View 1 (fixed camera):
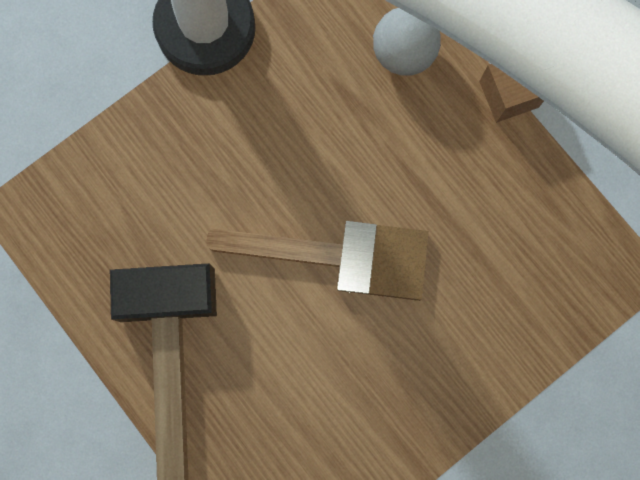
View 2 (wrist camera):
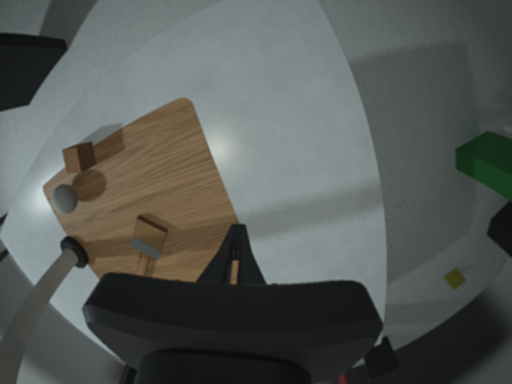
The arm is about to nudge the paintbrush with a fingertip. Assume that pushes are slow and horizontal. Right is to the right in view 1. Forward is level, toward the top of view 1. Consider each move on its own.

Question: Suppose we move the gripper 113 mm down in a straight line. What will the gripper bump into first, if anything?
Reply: Nothing

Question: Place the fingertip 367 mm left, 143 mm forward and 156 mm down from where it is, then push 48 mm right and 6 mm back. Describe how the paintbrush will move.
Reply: It slides along with almost no turn.

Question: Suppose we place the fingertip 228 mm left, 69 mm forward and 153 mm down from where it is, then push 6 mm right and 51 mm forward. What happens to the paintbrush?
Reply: It slides along with almost no turn.

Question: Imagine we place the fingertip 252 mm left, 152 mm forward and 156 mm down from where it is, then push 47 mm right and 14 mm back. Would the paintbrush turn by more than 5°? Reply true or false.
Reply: true
